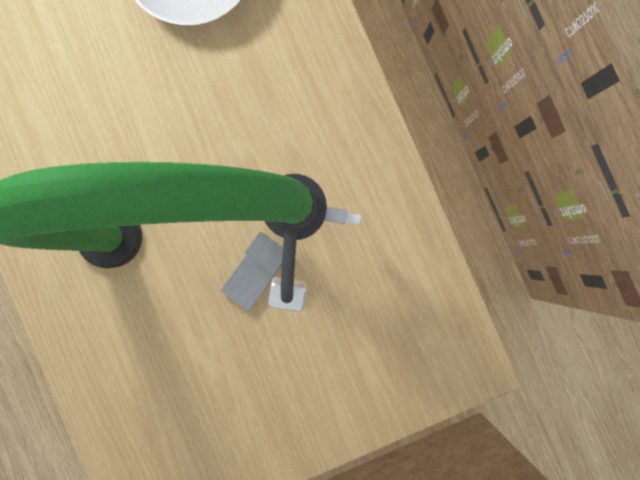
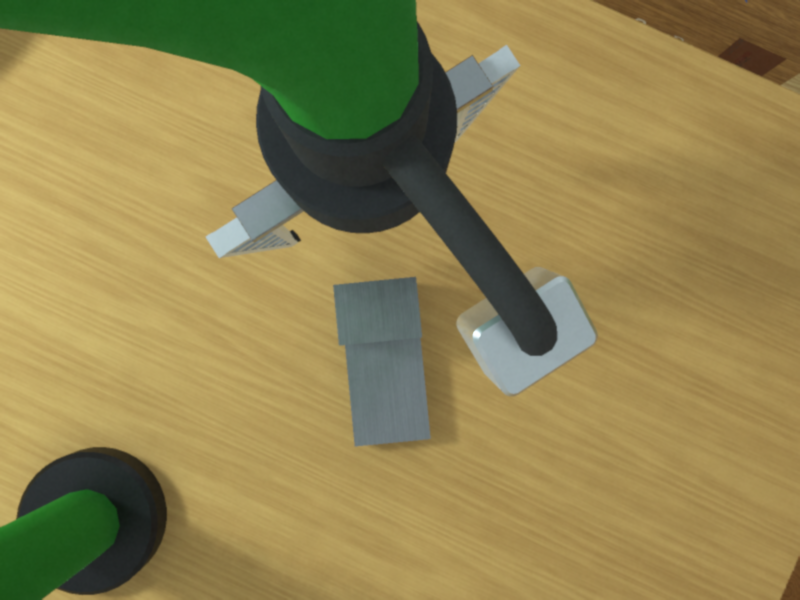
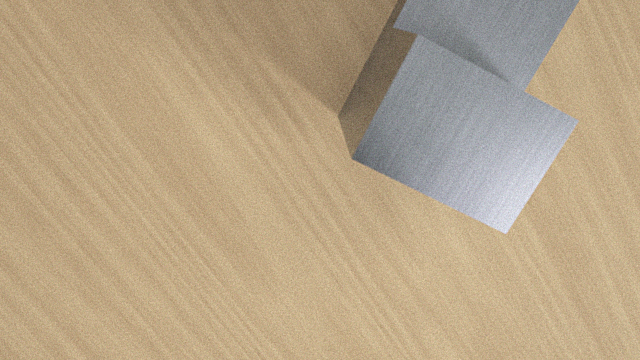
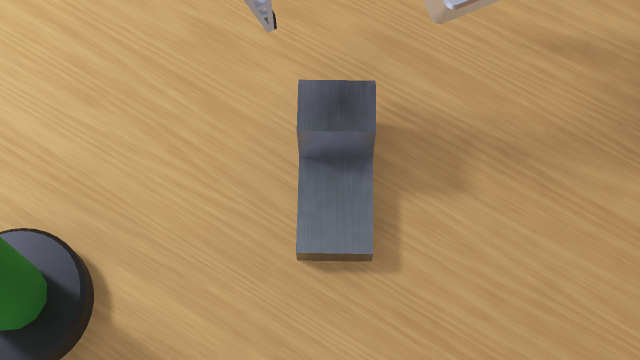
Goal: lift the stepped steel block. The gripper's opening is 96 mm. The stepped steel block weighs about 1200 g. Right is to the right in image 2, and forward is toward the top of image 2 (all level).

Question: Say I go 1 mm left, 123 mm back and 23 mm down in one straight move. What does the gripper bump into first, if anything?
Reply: Nothing
